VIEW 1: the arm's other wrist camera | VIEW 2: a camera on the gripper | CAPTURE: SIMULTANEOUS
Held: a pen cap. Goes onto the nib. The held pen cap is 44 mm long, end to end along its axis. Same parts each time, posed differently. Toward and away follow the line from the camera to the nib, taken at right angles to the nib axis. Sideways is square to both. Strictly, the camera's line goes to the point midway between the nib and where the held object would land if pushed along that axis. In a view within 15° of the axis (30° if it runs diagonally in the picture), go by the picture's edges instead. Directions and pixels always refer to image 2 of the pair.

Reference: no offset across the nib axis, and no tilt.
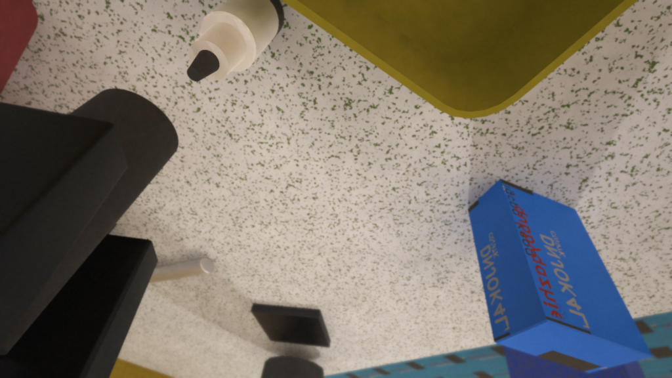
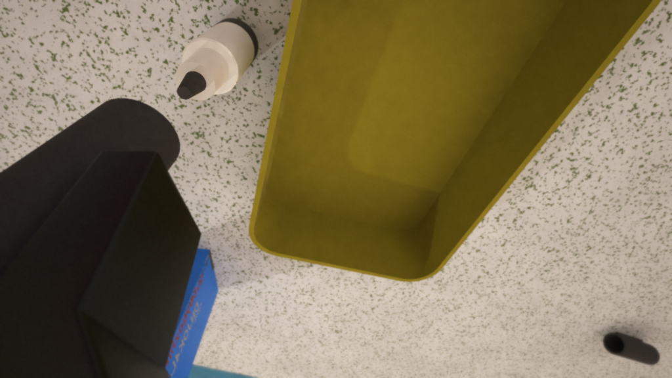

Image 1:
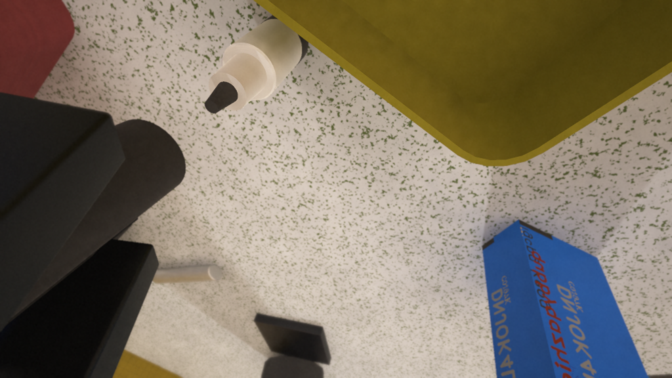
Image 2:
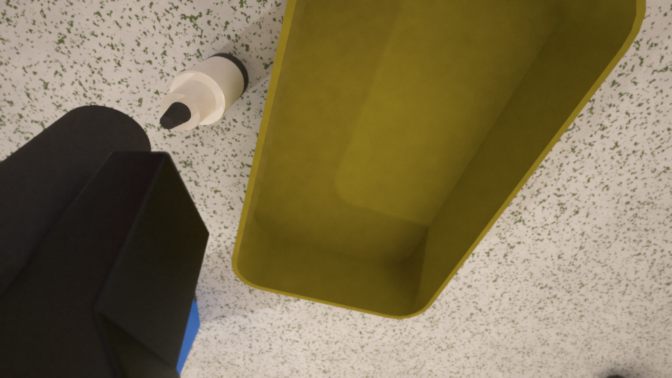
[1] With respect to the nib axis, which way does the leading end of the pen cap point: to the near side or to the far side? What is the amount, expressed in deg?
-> Far side, 12°
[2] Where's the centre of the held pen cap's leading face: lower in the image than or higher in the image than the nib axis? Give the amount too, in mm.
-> Higher, 4 mm
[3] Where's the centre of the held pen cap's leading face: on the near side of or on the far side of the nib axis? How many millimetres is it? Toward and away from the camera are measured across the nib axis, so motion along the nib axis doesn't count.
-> Far side, 1 mm
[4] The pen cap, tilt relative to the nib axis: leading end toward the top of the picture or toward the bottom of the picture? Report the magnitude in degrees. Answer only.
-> Up, 8°
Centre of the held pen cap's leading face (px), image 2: [106, 143]
